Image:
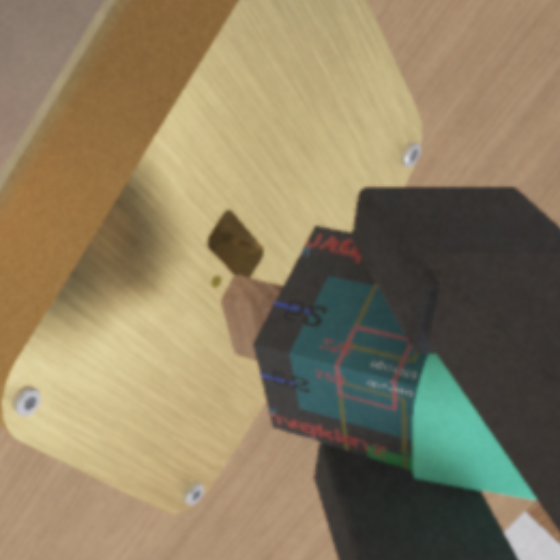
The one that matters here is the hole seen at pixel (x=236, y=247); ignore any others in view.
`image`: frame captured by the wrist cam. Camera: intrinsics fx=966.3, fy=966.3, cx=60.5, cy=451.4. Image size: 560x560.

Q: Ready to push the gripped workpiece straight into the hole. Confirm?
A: No. Swing the gripped workpiece's back end 11° toward the bottom of the picture and 12° nearer to the camera, pivoting on its tip. Turn it 18° anticlockwise, as seen from its back end. Move the gripped workpiece 9.2 mm toward the top of the picture and 8.2 mm further from the camera. Then guide it straight in.
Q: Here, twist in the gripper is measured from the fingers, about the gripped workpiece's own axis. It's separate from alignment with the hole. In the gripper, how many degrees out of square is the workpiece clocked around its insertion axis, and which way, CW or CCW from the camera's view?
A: 31° CCW
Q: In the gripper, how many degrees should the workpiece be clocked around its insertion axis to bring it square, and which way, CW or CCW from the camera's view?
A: 31° CW
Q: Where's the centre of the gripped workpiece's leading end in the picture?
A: (234, 316)
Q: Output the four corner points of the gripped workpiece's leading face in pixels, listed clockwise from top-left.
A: (234, 274), (247, 330), (234, 355), (220, 300)
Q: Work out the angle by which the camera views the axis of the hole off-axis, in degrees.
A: 56°
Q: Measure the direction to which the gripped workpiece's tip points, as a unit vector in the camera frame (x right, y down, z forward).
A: [-0.83, -0.29, 0.48]
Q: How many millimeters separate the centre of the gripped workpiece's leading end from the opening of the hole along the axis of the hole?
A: 10.5 mm
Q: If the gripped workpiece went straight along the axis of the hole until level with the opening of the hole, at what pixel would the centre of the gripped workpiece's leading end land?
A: (182, 290)
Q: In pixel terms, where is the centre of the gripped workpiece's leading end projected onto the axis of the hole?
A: (289, 270)
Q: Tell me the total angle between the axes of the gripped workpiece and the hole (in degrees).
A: 16°
